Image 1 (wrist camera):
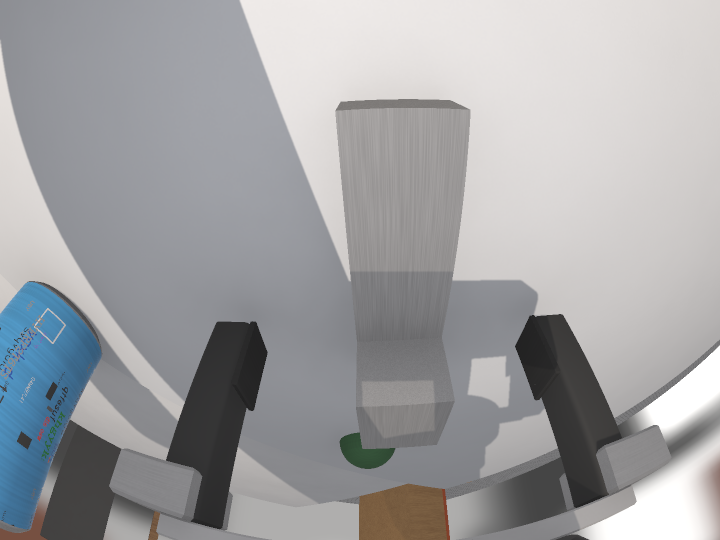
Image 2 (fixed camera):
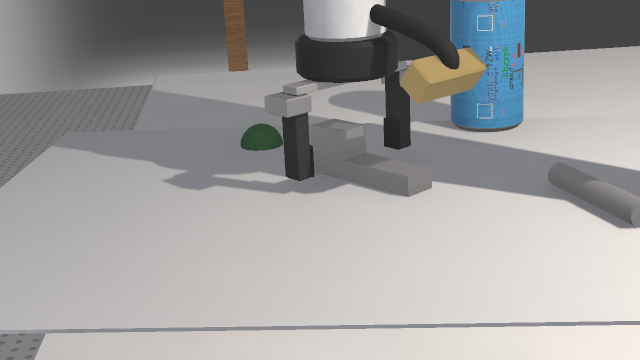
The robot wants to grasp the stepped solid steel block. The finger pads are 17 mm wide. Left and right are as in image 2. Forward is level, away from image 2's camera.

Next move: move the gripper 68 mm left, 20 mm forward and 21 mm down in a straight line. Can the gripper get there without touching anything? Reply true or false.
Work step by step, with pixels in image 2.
Path of the gripper's tip: (350, 160) to (268, 182)
Height above the table: 11 mm to -9 mm
After 41 mm, a finger hits the table at (352, 161).
Answer: false
